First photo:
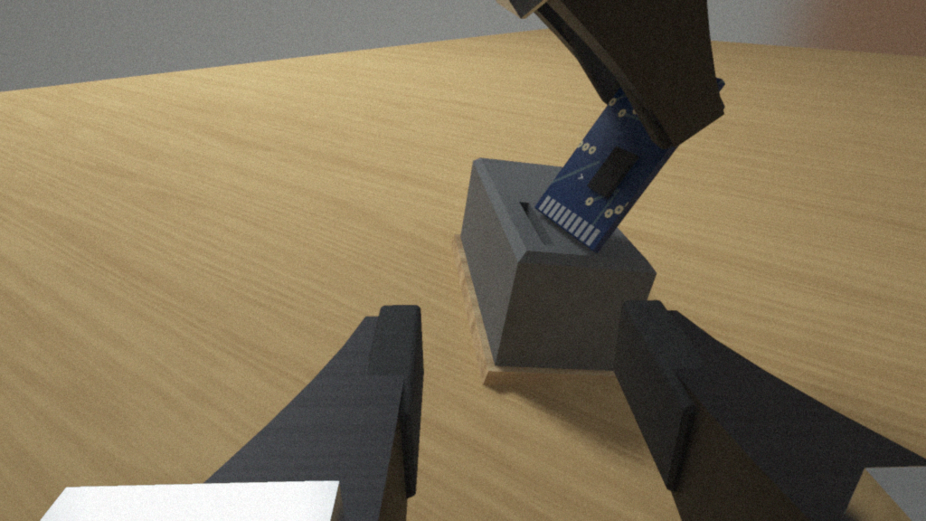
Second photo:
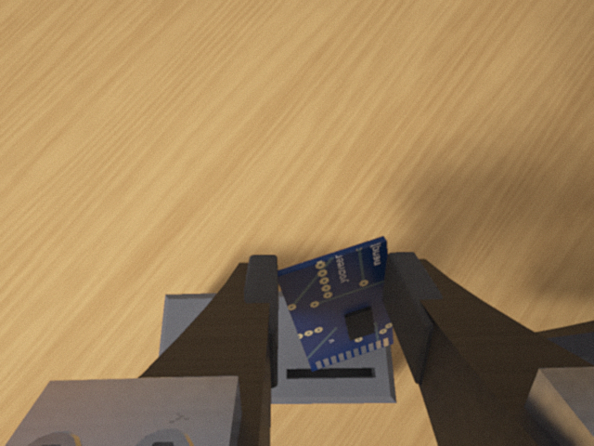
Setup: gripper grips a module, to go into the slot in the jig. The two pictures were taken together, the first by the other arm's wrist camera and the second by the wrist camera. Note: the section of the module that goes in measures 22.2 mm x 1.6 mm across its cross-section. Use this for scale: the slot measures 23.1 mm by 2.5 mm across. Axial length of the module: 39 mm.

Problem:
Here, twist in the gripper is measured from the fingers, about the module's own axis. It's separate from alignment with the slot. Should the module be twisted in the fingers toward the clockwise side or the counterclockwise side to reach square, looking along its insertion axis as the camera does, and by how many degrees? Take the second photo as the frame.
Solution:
the clockwise side, 12 degrees
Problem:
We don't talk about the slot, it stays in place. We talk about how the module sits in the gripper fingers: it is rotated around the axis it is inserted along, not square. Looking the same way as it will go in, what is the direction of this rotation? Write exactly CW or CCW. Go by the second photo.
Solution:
CCW
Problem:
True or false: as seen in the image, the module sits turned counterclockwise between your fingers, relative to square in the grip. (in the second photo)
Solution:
True
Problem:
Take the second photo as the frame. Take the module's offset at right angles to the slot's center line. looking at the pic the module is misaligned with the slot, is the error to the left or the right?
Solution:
to the right
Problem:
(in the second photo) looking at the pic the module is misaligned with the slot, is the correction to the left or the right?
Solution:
to the left
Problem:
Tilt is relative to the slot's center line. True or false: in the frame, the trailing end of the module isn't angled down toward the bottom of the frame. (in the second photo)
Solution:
True
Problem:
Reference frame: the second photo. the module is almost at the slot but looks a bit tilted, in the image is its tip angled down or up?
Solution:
its tip is angled down.
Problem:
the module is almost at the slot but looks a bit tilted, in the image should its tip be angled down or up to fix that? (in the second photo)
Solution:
its tip should be angled up.
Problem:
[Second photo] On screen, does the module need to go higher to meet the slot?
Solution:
No
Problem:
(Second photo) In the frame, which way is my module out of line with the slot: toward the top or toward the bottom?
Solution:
top
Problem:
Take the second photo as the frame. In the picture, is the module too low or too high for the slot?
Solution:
It's too high in the picture.
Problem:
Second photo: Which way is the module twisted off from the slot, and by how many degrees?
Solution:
Counterclockwise, 16°
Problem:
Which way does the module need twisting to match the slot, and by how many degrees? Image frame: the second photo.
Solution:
Clockwise, 16°
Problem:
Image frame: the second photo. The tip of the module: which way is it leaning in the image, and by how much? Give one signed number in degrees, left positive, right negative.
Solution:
-9°
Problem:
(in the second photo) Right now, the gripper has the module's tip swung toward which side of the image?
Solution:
Right
